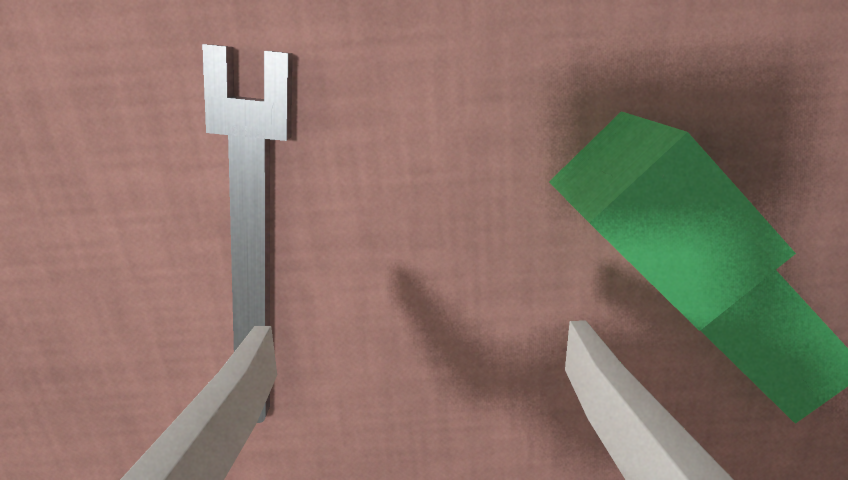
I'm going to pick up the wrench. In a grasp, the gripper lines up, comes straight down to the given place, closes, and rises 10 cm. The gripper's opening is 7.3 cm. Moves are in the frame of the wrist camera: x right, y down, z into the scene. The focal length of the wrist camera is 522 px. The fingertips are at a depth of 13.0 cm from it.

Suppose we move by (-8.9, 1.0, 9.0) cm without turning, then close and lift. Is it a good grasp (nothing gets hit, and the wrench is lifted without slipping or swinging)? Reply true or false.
false

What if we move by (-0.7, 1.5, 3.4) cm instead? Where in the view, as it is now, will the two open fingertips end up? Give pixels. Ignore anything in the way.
(284, 375) and (515, 371)

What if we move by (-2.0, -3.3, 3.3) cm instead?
(241, 221) and (474, 218)
